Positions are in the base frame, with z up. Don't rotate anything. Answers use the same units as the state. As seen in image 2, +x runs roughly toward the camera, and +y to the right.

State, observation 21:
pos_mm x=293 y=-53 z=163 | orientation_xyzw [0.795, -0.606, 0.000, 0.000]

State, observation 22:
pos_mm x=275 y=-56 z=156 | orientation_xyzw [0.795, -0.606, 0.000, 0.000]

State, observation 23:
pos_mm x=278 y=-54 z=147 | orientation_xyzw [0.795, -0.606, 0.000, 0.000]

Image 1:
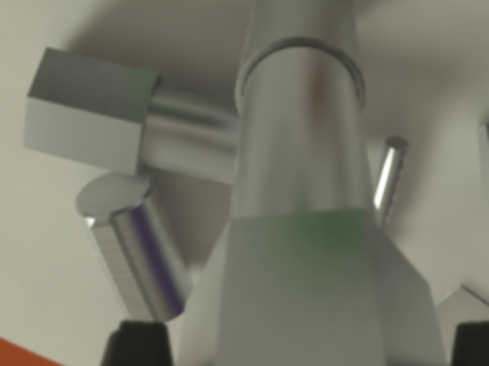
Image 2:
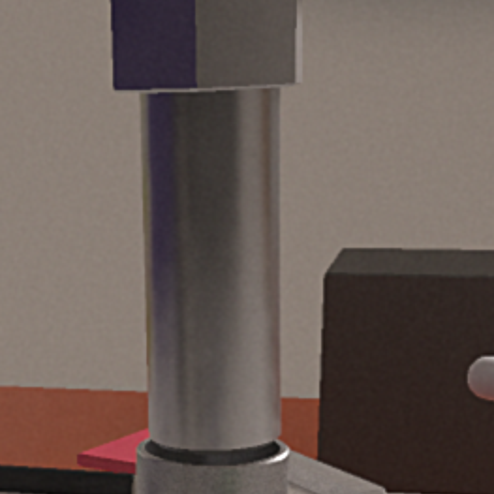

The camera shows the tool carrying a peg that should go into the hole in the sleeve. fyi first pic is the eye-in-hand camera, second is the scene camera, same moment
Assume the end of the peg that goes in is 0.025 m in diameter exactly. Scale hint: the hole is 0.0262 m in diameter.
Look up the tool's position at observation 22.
x=275 y=-56 z=156
